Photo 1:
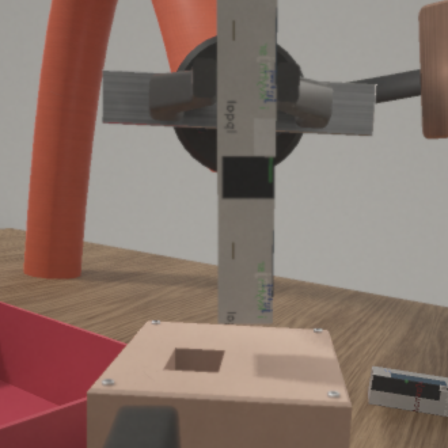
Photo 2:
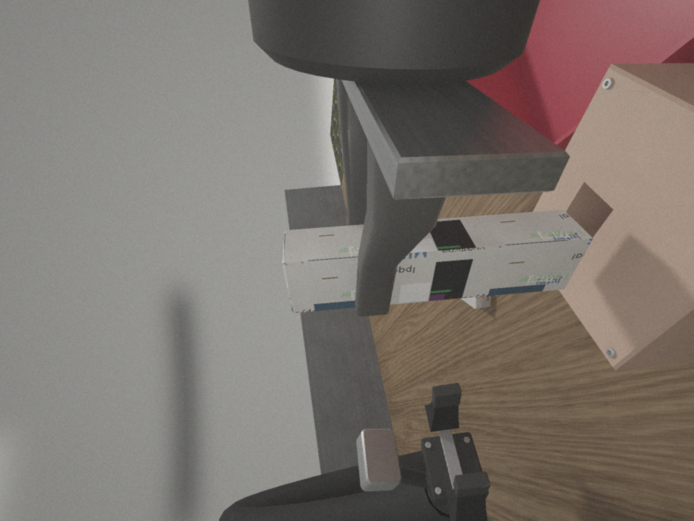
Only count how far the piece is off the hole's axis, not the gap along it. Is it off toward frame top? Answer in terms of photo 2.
No

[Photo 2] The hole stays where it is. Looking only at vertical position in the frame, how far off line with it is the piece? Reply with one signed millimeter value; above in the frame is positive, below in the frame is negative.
-12.3 mm

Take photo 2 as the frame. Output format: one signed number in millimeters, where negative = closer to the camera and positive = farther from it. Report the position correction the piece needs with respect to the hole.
12.6

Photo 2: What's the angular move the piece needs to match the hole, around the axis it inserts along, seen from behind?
5 degrees clockwise

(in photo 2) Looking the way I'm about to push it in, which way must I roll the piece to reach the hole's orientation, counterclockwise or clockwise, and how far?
Clockwise, 5°.

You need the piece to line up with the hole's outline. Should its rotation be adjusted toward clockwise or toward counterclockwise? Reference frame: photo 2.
It should be adjusted toward clockwise.

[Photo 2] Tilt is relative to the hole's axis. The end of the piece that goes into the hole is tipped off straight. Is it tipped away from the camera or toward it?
toward
